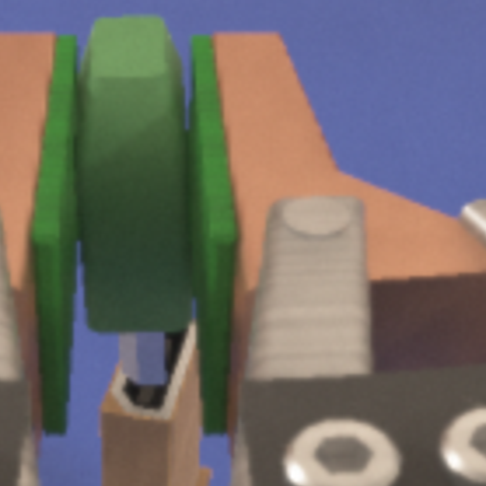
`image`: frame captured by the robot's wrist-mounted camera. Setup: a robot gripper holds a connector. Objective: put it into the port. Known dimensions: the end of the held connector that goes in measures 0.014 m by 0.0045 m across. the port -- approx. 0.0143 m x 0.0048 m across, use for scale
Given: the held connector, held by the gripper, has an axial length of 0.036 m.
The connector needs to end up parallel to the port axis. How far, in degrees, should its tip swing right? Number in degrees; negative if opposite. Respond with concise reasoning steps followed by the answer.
Tip at [142, 342]
30 mm back along its center line: [130, 99]
If it were straight, that would be at [143, 100]
The difference has a component of 12.5 px left
At about 10.76 px/mm, that's 12.5 / 10.76 = 1.2 mm
Its upper end leans asin(1.2 / 30) = 2° that way, so its tip points right
So: -2
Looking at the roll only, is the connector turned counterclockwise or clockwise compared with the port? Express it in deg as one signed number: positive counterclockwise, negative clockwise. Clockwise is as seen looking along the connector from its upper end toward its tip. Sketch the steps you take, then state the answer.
Across its tip, its midline runs from [121, 343] to [164, 341]
Matched to the port, that would run from [121, 339] to [163, 345]
So it's rolled about 14° counterclockwise
So: 14
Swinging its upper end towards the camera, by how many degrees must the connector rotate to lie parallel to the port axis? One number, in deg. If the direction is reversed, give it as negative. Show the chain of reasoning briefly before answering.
If it were straight, the connector would be seen about 49° from end-on
It's seen about 50° from end-on
Its upper end leans 50 - 49 = 1° away from the camera, so its tip points towards the camera
So: 1
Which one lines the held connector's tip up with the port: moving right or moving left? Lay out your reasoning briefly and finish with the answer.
Tip at [142, 342], port at [154, 364]
Gap along the axis ≈ 5.1 mm
Pushed straight in, it lands at [142, 377]
Its miss has a component of 12.1 px left
Scale that way ≈ 9.34 px/mm
Offset = 12.1 / 9.34 = 1.3 mm
So: right
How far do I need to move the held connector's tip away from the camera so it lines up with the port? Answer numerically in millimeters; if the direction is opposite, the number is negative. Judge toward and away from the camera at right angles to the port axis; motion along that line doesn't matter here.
2.1
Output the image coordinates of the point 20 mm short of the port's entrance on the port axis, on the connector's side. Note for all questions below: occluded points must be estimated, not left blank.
[156, 219]
